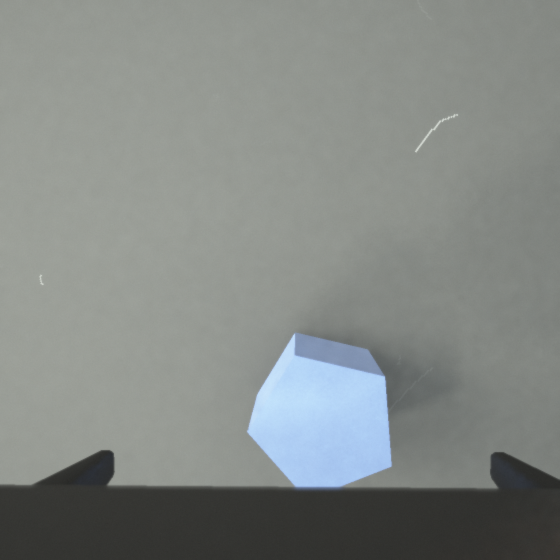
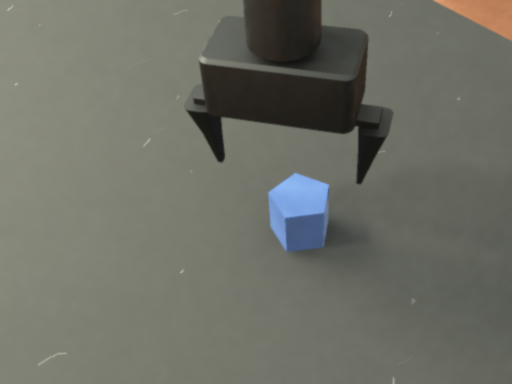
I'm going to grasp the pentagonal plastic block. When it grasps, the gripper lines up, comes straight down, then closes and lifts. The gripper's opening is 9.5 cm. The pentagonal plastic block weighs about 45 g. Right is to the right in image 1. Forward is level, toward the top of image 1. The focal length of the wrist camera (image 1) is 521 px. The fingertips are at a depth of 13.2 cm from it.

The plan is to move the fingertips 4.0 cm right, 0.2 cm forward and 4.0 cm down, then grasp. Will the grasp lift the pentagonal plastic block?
No

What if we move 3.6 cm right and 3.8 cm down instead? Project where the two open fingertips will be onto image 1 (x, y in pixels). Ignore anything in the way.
[263, 414] and [559, 415]

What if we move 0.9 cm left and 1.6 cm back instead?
[81, 523] and [451, 527]

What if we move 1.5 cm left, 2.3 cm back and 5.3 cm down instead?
[127, 462] and [391, 463]
